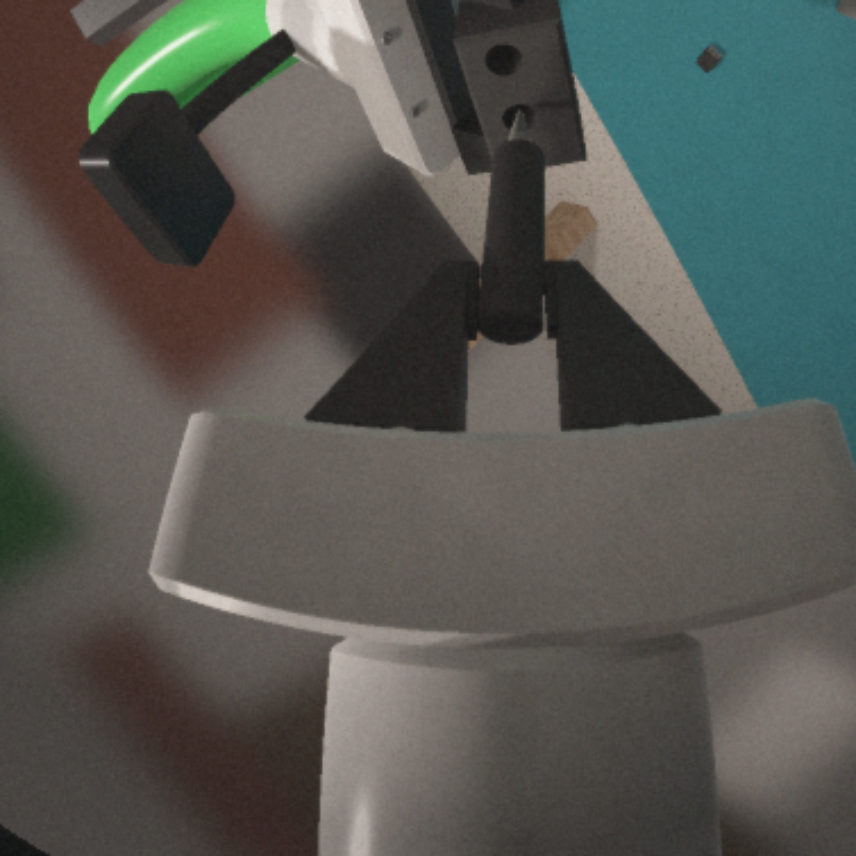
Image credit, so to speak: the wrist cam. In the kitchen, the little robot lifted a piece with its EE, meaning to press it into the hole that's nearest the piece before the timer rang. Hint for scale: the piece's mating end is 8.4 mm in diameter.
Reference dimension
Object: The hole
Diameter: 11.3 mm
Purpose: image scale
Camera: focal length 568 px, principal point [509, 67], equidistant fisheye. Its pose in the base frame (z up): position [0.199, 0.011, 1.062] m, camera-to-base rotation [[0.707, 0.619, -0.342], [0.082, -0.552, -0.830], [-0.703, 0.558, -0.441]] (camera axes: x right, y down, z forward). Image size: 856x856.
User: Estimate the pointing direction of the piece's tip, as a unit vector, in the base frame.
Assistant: [-0.60, -0.37, -0.71]
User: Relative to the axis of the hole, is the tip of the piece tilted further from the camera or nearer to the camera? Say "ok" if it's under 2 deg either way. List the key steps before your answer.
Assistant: If it were straight, the piece would be seen about 38° from end-on
It's seen about 39° from end-on
Its back end leans 39 - 38 = 1° further from the camera, so its tip points nearer to the camera
Answer: ok
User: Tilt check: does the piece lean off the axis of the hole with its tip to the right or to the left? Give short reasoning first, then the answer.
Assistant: Tip at [520, 111]
50 mm back along its center line: [514, 239]
If it were straight, that would be at [522, 236]
The difference has a component of 8.1 px to the left
At about 4.09 px/mm, that's 8.1 / 4.09 = 2.0 mm
Its back end leans asin(2.0 / 50) = 2° that way, so its tip points to the right
Answer: Right
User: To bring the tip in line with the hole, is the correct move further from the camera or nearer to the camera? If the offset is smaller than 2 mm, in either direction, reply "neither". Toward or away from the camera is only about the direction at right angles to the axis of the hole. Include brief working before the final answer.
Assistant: Tip at [520, 111], hole at [519, 118]
Gap along the axis ≈ 3.0 mm
Pushed straight in, it lands at [520, 106]
Its miss has a component of 12.3 px nearer to the camera
Scale that way ≈ 2.49 px/mm
Offset = 12.3 / 2.49 = 4.9 mm
Answer: Further
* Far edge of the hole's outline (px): [519, 132]
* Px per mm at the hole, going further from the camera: 2.4
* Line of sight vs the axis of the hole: 38 deg
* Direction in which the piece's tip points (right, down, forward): [0.05, -0.56, 0.82]
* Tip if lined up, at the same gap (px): [519, 124]
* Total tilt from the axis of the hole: 3 deg
